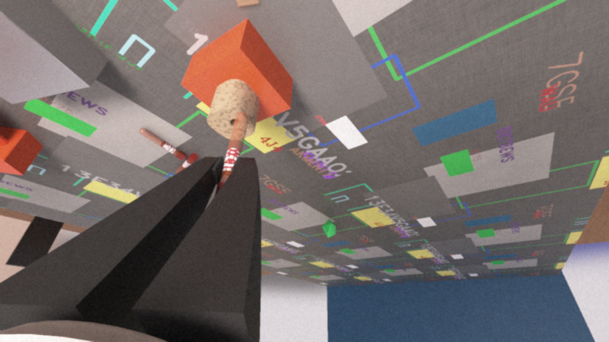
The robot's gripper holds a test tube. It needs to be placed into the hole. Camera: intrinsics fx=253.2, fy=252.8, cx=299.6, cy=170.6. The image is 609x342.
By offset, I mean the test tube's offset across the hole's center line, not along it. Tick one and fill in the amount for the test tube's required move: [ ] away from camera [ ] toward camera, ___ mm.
Away from camera, 14.8 mm
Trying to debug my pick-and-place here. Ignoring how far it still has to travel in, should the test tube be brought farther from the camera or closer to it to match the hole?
Farther
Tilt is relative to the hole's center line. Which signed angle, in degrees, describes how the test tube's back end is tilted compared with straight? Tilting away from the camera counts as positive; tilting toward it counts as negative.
+4°
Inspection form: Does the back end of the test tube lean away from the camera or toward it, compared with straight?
The back end leans 4° away from the camera.
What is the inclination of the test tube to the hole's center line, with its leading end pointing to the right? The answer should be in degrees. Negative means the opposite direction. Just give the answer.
+1
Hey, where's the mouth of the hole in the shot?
(236, 123)
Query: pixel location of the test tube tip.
(243, 113)
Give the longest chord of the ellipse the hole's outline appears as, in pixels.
13
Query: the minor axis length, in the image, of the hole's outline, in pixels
8
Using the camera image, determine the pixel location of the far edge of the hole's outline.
(235, 127)
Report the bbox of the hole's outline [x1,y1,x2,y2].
[230, 119, 242, 127]
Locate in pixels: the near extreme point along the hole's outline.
(237, 119)
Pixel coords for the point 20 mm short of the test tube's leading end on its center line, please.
(237, 138)
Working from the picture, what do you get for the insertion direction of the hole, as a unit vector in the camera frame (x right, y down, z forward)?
[0.04, -0.85, 0.52]
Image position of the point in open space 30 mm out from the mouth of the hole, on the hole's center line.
(228, 158)
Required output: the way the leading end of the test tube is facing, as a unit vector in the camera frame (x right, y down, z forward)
[0.07, -0.88, 0.46]
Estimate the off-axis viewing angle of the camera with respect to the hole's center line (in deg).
50
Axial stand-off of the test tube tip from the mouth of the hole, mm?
2.9 mm
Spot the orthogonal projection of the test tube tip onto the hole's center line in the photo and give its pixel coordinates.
(235, 126)
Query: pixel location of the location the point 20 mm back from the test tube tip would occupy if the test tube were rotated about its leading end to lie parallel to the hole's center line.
(238, 137)
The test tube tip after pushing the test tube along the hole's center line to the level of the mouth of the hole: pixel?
(243, 110)
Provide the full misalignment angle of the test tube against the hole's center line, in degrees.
4
